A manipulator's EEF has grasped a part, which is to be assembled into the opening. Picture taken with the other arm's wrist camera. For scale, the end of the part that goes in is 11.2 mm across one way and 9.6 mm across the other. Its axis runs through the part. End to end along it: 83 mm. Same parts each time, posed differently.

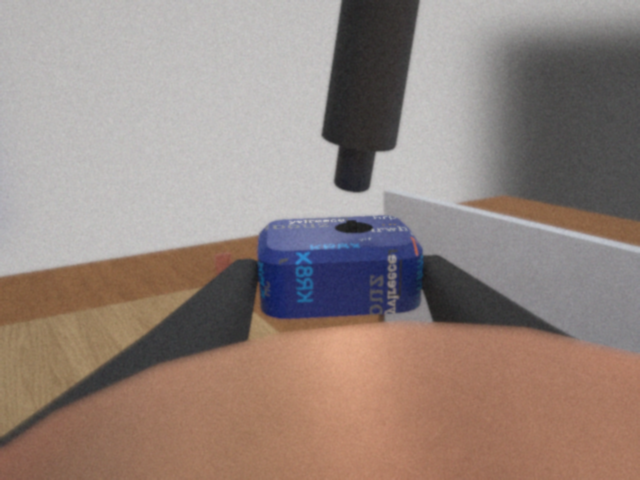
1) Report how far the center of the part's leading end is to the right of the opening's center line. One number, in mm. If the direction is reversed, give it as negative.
-0.5

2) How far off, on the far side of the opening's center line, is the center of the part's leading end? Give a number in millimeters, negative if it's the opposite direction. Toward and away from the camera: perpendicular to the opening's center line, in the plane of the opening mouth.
4.1
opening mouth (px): (353, 227)

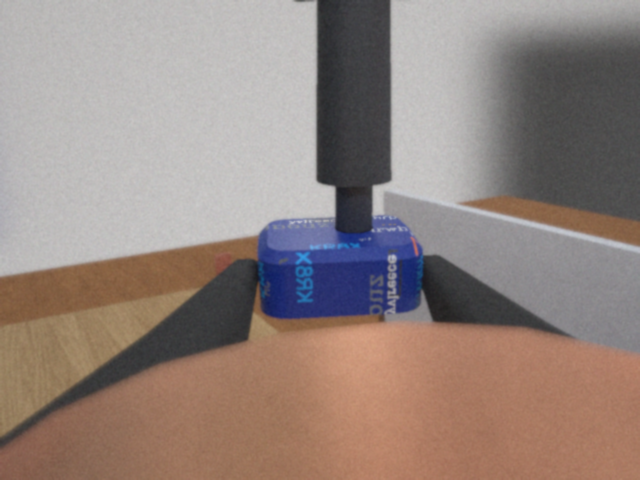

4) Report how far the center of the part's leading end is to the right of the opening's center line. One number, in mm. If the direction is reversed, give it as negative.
0.0

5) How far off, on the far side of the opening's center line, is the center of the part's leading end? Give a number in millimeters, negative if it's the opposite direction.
0.0
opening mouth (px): (353, 227)

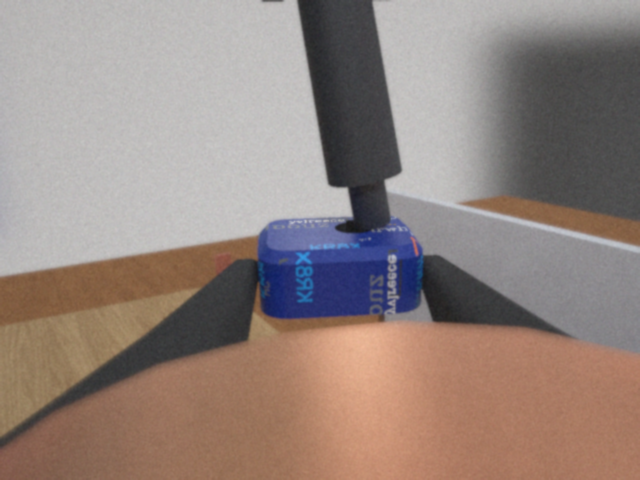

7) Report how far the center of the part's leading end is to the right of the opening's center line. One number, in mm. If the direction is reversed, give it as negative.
4.9

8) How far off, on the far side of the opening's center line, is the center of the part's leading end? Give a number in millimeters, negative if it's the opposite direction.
0.7
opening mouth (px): (353, 227)

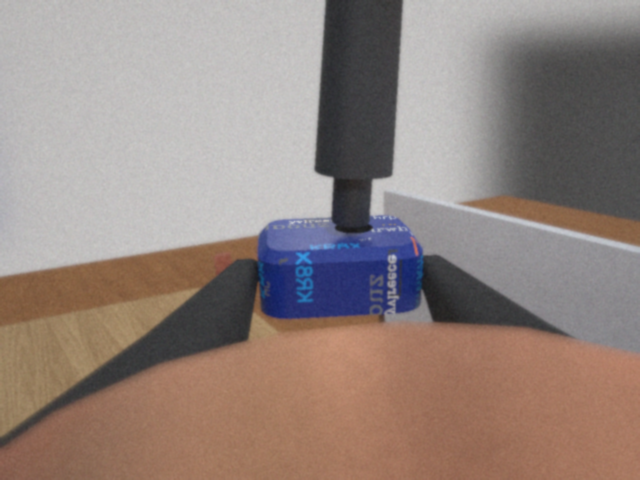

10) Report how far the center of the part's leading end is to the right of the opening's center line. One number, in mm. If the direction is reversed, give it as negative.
-0.9

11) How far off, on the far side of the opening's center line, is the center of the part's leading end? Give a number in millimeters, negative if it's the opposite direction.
-5.7
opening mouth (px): (353, 227)

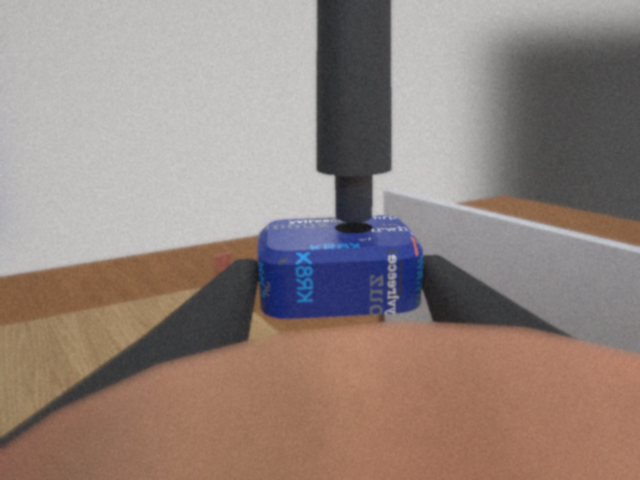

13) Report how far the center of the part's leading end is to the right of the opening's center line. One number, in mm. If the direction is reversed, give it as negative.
0.0

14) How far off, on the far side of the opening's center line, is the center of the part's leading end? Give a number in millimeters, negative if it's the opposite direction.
0.0
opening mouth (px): (353, 227)

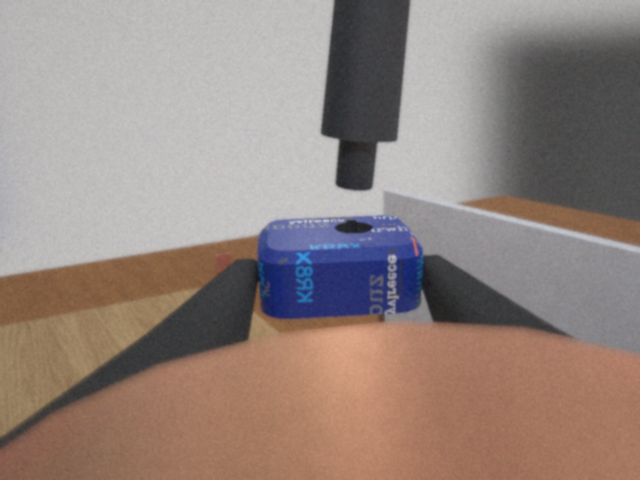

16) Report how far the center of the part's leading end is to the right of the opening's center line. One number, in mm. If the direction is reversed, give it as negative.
0.0

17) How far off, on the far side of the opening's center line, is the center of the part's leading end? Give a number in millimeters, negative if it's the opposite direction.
-0.1
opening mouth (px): (353, 227)
